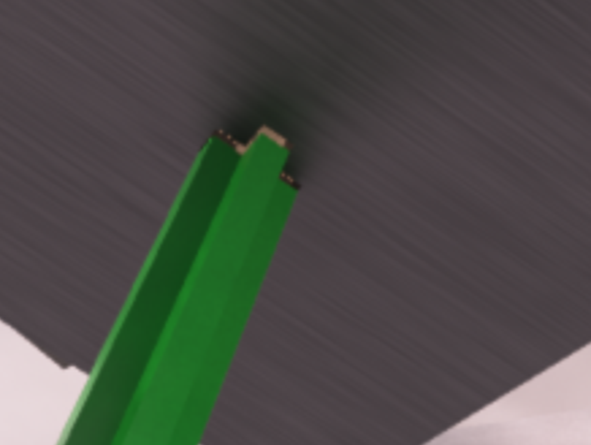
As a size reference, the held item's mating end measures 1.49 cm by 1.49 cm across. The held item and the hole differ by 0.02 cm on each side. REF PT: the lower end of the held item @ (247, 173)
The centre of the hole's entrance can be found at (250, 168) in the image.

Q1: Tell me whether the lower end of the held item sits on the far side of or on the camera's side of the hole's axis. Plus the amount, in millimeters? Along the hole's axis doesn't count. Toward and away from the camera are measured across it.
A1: 0 mm
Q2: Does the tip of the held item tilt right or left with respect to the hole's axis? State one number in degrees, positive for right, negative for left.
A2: 0
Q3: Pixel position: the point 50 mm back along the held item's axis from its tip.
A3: (135, 427)
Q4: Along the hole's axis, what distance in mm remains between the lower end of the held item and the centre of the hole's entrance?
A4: 1 mm
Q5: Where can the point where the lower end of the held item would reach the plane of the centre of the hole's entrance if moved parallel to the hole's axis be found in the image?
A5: (249, 168)
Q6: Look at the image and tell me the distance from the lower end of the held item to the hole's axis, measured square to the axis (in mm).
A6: 0 mm
